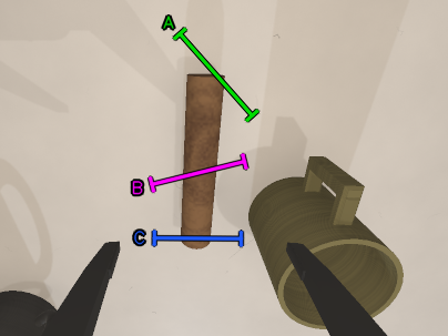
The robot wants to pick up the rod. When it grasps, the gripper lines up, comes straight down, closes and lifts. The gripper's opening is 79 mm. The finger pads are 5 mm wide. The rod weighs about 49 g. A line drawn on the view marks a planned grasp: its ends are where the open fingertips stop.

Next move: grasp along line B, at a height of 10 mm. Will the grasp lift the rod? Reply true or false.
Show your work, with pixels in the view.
Open fingertips: (151, 184) and (244, 161)
Way in: clear.
The fingers overlap it by 16 mm from their tips.
Width at the pads: 29 mm
Once gripped, the pads press on it about 15° from head-on.
Weight: about 49 g
Center of mass: (199, 166), 7 mm horizontally from the middle of where it's gripped
The pads can hold that.
Answer: true
